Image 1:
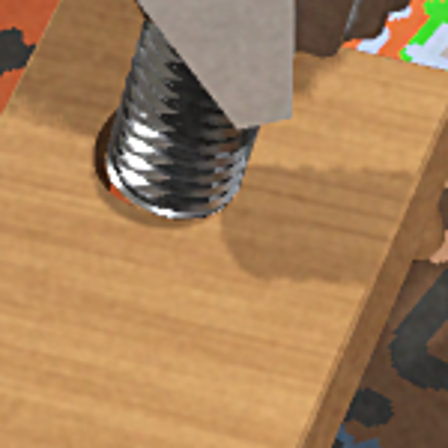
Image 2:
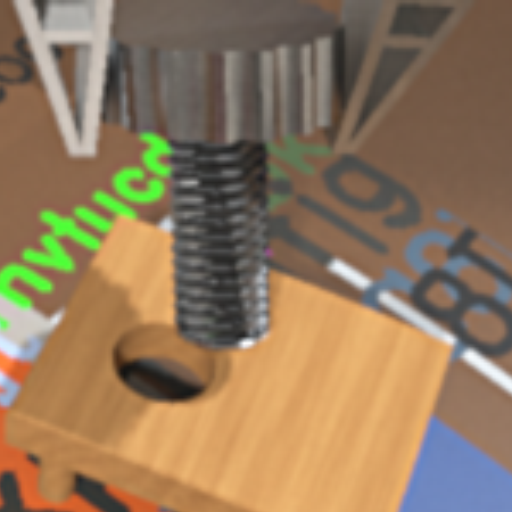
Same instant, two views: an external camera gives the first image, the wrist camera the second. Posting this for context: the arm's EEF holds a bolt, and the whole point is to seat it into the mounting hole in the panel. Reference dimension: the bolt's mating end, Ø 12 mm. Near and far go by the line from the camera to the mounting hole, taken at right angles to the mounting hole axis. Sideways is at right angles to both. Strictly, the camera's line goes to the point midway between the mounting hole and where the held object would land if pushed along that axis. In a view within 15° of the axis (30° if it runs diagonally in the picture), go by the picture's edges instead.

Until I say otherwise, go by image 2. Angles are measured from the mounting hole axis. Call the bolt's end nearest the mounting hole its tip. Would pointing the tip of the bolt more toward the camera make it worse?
Yes
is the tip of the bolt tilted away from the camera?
no
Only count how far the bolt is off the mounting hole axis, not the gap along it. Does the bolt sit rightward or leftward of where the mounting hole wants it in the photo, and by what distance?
Rightward, 6.2 mm
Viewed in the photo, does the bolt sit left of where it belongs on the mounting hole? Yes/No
No
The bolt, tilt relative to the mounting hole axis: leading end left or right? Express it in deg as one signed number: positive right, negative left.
11
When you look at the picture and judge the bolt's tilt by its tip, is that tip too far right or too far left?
The tip is too far right.
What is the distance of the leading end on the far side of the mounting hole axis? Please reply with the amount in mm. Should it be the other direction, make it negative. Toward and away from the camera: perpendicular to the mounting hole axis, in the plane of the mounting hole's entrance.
2.7
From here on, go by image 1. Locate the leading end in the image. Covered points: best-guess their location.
(172, 172)
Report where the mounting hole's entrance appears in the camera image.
(168, 147)
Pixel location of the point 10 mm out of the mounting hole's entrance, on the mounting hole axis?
(146, 81)
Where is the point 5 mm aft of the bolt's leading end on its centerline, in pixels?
(184, 133)
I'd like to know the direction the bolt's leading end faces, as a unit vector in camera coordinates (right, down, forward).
[-0.34, 0.66, 0.68]
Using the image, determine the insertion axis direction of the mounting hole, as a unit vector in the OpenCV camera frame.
[0.02, 0.57, 0.82]
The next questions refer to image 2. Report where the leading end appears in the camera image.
(221, 330)
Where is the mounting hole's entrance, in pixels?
(164, 362)
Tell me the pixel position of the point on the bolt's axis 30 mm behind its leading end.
(215, 99)
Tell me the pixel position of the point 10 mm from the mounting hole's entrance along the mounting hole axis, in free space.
(173, 310)
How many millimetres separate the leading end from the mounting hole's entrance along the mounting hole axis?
5.4 mm
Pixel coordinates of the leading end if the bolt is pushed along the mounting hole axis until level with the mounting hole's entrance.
(215, 357)
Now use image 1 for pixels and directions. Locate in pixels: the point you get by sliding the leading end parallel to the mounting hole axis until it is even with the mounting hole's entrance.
(183, 207)
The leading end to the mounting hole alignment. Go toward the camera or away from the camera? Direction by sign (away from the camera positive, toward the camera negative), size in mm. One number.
6.7
